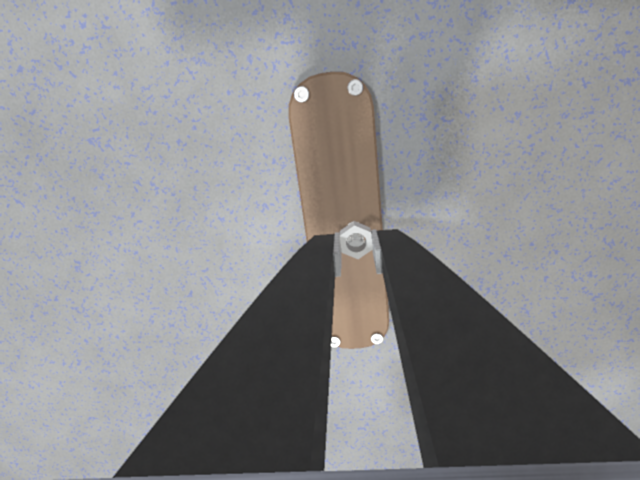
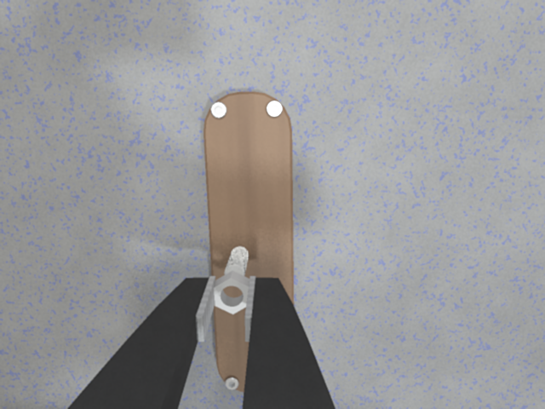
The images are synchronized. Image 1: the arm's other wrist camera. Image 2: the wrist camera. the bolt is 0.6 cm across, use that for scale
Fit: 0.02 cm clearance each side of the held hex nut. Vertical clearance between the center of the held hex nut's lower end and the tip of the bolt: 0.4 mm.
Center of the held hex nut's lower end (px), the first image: [355, 237]
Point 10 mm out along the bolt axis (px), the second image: [230, 288]
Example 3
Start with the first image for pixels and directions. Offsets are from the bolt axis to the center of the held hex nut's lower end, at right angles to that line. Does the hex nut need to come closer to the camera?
No.
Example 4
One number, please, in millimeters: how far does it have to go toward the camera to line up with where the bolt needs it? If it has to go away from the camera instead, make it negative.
-4 mm
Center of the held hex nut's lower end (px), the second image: [233, 287]
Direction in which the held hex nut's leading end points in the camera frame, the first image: [0.05, -0.33, 0.94]
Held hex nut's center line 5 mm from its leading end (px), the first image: [356, 242]
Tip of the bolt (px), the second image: [234, 274]
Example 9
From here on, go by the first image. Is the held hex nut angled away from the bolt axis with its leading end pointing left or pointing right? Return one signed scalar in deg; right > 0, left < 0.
0
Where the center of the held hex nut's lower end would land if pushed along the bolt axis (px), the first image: [355, 236]
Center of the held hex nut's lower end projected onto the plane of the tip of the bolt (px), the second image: [233, 287]
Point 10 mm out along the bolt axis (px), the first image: [356, 261]
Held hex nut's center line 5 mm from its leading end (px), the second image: [231, 296]
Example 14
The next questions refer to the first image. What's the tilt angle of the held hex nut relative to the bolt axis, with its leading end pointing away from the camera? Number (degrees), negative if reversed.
3
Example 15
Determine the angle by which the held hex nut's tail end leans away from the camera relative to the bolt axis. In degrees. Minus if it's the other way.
-3
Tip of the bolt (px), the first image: [355, 248]
